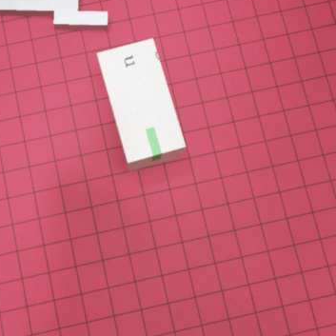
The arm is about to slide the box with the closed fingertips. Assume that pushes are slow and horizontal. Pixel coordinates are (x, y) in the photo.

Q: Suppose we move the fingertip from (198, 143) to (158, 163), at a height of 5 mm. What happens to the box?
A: It slides, and turns clockwise by about 25° (seen from above).
